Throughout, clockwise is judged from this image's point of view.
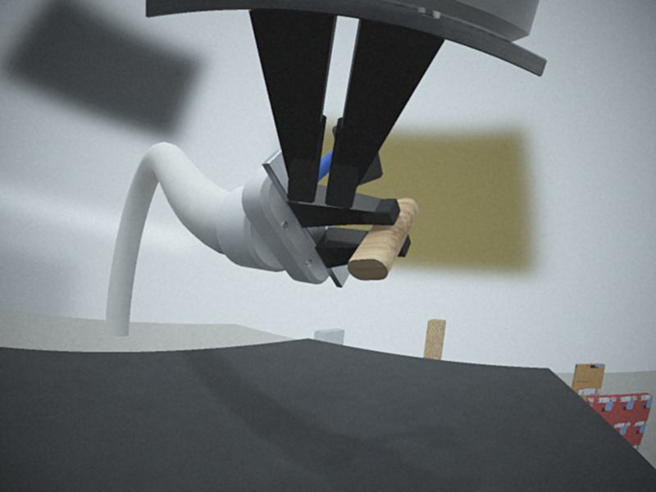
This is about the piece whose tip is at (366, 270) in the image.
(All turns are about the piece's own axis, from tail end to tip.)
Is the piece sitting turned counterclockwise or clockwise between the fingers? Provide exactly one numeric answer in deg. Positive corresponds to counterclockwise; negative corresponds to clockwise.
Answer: +6
